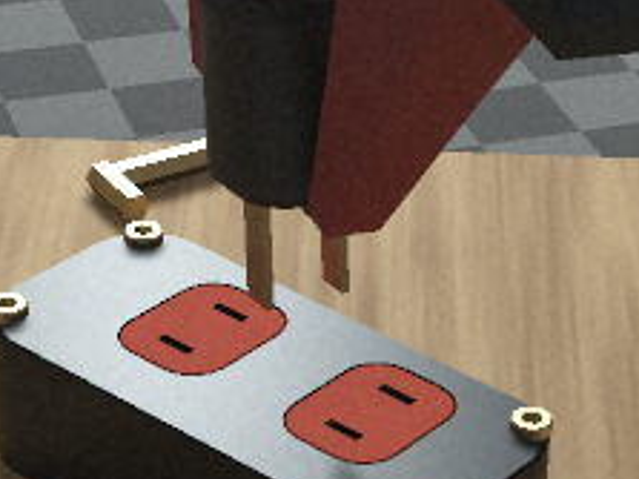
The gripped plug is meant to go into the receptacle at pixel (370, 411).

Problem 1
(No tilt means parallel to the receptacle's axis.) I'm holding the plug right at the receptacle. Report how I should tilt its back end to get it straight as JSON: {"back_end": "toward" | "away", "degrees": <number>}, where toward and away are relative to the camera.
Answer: {"back_end": "toward", "degrees": 8.8}
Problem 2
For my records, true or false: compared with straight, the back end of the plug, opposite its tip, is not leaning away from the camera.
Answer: False
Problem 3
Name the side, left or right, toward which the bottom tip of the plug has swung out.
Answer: right
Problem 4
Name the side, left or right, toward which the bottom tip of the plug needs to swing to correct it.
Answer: left
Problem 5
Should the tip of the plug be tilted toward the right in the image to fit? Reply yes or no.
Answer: no
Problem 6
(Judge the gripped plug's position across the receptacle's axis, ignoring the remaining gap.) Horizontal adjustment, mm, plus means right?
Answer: 11.5 mm
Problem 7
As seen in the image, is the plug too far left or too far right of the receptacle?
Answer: Too far left
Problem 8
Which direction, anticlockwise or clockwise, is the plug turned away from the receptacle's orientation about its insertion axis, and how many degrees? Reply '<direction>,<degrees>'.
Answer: clockwise,22.4
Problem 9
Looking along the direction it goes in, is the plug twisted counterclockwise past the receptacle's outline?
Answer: No.
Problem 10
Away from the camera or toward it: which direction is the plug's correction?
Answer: Toward the camera.
